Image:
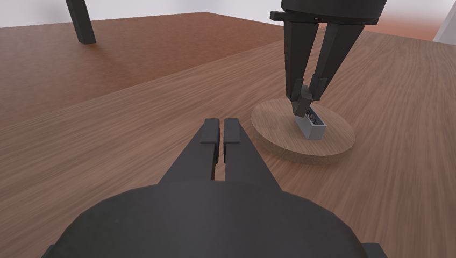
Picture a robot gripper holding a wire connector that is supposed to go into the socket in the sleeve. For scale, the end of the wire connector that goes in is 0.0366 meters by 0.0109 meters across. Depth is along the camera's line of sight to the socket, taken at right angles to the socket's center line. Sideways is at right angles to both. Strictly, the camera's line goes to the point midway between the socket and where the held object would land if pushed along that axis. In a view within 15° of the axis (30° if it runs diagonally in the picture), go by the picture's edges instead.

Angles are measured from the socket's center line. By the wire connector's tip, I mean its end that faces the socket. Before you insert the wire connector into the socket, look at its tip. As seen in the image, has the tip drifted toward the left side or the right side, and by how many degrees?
The left side, 10 degrees
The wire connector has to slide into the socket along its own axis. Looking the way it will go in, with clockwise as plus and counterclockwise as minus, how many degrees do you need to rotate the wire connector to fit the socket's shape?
-15°
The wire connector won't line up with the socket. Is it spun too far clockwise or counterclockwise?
It's spun 15° too far clockwise.
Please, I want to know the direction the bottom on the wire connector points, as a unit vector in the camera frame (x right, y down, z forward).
[-0.24, 0.80, 0.56]
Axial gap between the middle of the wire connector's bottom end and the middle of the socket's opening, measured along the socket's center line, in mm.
1.9 mm
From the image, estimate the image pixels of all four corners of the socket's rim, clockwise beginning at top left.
[300, 106], [309, 106], [324, 124], [313, 124]
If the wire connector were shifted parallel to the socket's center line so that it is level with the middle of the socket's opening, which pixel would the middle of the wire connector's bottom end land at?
[296, 109]
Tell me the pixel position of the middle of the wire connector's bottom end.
[296, 108]
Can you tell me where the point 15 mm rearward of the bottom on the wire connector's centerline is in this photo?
[302, 96]
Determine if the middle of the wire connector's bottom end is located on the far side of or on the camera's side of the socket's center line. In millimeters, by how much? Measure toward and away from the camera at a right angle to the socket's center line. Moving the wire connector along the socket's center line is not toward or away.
Can't tell exactly from this view: somewhere between 5.0 mm to the camera's side and 5.0 mm to the far side. I'd look again from closer, or from another side.
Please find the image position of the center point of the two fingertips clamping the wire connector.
[302, 98]
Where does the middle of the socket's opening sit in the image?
[311, 114]
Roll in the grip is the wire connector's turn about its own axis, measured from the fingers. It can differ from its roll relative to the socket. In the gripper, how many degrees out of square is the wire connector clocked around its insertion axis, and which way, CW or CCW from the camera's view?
19° CW
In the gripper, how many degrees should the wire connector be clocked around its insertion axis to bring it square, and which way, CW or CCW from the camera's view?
19° CCW
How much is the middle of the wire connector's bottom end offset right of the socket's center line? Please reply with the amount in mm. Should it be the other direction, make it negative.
-16.4
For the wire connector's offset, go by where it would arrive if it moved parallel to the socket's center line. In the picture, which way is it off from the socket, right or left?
left
